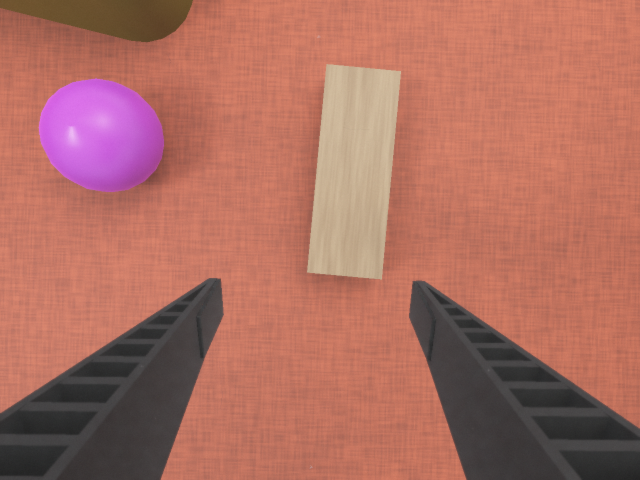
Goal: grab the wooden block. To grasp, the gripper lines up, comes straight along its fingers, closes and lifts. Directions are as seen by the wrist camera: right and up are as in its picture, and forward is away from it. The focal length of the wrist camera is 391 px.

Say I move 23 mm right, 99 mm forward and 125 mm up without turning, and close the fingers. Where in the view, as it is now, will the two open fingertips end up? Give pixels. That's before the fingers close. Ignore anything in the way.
(300, 72) and (411, 74)

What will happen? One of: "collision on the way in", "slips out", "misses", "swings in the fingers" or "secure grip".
secure grip
